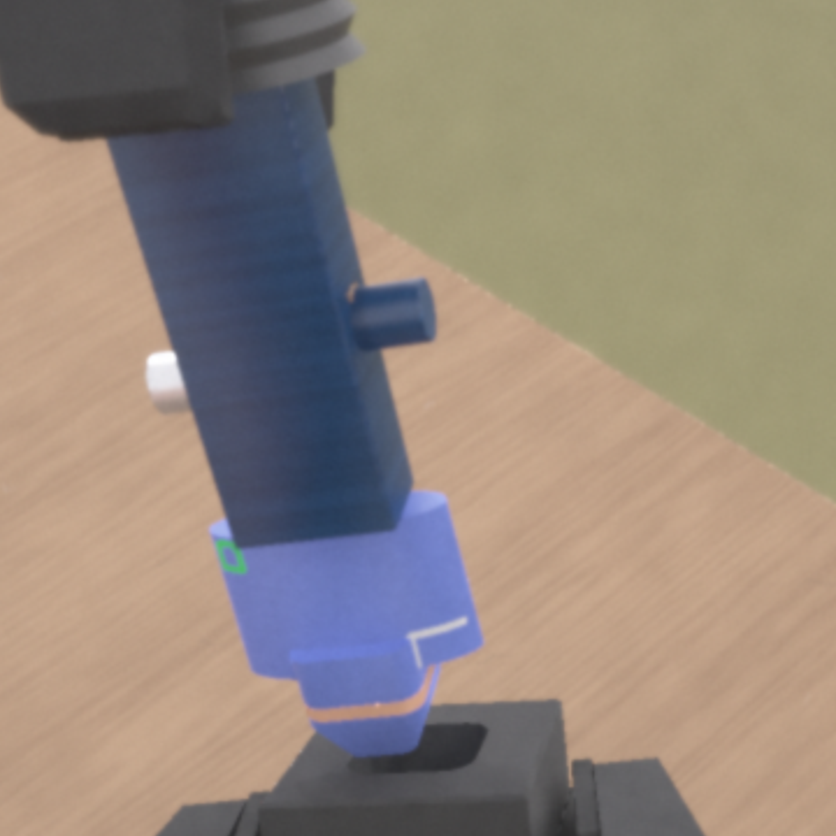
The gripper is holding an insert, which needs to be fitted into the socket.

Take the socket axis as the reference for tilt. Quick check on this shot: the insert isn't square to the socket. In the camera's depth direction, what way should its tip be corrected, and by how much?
Toward the camera, 13°

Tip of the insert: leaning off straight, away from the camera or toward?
Away

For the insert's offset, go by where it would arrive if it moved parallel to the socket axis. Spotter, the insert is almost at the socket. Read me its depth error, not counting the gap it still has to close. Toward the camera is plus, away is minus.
+2.1 mm

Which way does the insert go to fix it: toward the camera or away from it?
Away from the camera, 2.1 mm.

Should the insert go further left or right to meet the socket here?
right

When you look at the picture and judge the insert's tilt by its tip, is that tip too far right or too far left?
The tip is too far right.

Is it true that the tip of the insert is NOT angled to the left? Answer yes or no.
yes

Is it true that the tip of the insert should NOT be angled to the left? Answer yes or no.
no
